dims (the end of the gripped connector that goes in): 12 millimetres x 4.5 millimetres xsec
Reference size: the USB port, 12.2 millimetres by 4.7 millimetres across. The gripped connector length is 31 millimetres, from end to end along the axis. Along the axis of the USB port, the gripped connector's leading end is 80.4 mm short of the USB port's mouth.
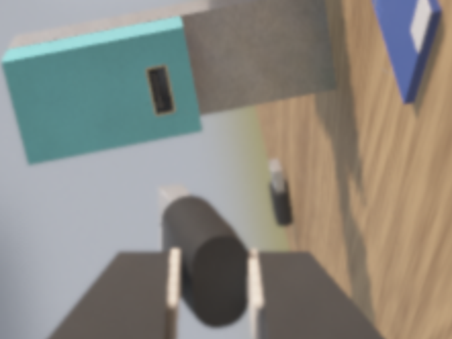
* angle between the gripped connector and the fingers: 16 deg
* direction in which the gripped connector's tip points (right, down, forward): [-0.27, -0.26, 0.93]
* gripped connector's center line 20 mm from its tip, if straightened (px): [175, 265]
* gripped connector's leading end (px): [170, 217]

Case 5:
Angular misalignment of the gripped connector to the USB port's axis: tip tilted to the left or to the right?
left
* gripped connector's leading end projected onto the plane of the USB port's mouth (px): [158, 99]

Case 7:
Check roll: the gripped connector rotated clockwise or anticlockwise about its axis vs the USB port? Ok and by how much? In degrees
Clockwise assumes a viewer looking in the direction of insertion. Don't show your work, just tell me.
10 deg clockwise

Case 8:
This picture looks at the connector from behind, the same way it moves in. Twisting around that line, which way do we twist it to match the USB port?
Counterclockwise.
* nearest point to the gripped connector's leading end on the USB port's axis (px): [174, 205]

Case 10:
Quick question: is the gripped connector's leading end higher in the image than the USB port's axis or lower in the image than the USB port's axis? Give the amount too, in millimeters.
2.3 mm lower

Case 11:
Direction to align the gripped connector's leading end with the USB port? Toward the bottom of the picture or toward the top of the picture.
up
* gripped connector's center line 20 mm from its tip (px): [200, 255]

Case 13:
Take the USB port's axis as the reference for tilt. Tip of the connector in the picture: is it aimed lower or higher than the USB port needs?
lower
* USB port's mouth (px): [160, 90]
